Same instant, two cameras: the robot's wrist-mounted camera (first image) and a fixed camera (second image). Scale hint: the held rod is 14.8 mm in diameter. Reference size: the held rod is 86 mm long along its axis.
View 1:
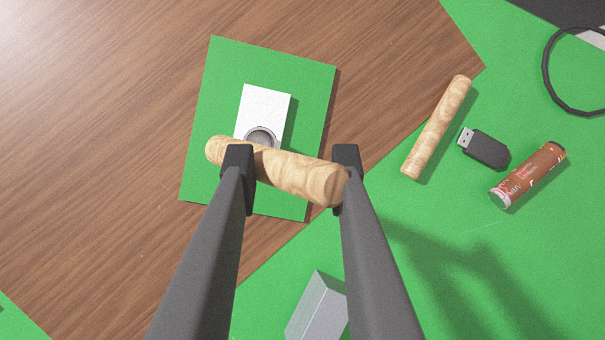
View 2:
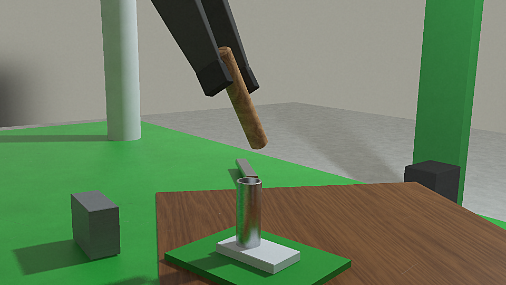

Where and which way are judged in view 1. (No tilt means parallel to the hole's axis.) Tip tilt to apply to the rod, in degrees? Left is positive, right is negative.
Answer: -29°
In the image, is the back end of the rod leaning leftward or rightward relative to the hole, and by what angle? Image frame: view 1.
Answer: Rightward, 29°
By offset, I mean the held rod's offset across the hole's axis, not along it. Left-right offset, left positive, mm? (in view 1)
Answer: 22 mm
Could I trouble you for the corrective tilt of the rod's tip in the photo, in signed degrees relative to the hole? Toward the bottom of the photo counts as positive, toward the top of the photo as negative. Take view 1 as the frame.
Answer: +8°
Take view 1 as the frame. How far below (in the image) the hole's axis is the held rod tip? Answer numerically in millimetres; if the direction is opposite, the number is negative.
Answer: +3
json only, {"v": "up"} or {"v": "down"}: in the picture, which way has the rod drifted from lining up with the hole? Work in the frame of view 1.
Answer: {"v": "down"}
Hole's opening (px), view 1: (259, 144)
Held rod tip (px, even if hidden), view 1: (217, 149)
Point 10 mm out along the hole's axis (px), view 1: (260, 143)
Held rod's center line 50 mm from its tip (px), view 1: (274, 167)
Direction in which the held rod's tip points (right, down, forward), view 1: [-0.61, -0.18, 0.77]
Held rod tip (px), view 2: (259, 145)
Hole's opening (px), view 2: (249, 180)
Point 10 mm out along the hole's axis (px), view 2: (249, 168)
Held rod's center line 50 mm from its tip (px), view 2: (238, 92)
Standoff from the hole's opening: 24 mm
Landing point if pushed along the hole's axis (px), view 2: (259, 173)
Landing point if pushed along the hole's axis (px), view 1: (220, 149)
